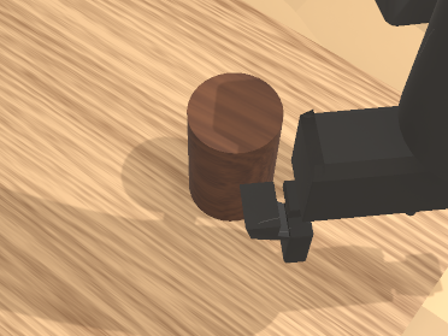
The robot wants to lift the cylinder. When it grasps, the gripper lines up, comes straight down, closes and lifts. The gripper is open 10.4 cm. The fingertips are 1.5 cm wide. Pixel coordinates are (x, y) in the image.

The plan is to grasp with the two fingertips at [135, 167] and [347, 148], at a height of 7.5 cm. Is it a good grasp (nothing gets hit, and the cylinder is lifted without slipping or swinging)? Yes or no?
No
